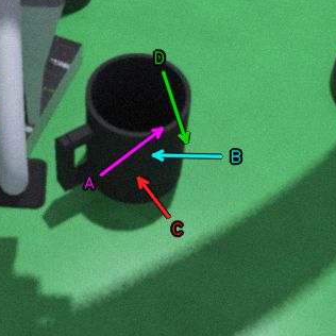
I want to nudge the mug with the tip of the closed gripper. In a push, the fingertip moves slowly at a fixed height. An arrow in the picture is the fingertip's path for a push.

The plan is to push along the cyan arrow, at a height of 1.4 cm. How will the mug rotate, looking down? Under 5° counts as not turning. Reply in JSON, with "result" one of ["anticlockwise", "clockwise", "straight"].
{"result": "straight"}
